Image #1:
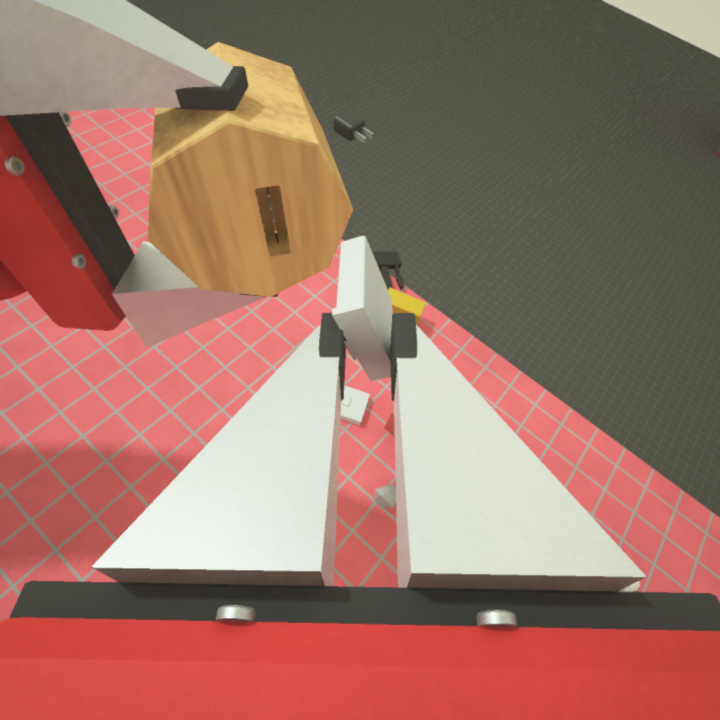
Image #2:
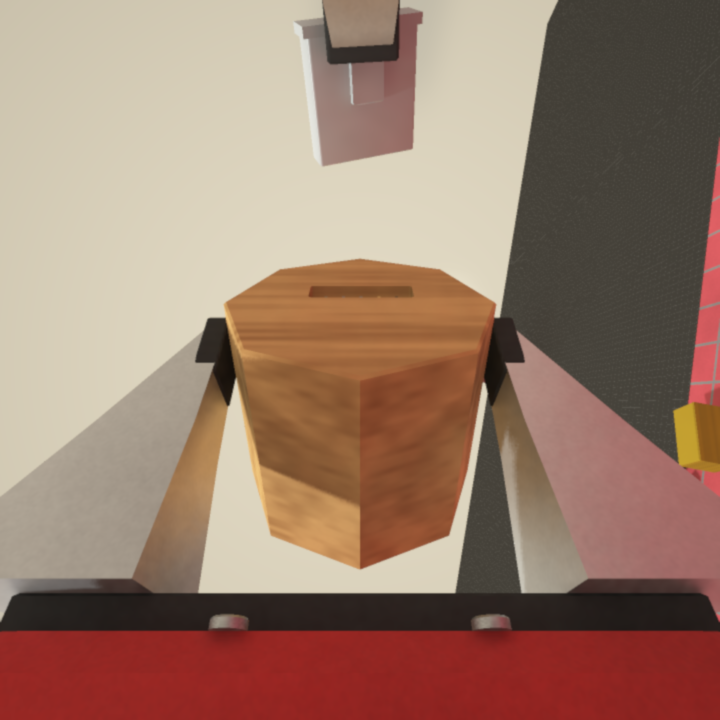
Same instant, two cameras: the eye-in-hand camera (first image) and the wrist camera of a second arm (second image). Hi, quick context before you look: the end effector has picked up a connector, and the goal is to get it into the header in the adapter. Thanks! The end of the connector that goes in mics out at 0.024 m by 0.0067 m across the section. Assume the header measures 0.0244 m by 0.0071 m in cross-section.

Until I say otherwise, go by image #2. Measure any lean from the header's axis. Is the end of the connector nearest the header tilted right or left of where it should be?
right
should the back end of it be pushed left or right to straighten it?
right
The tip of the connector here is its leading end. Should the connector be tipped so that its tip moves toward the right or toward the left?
Its tip should move toward the left.
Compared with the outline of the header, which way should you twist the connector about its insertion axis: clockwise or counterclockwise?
Twist it clockwise.
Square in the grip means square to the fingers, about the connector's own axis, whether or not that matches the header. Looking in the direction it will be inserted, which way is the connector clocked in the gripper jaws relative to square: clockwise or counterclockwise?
Counterclockwise
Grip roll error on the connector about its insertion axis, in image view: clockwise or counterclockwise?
counterclockwise
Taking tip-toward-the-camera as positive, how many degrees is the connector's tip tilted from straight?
-14 degrees
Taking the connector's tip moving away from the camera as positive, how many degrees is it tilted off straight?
14°
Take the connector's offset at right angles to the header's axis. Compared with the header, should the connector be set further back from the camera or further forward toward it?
Further forward
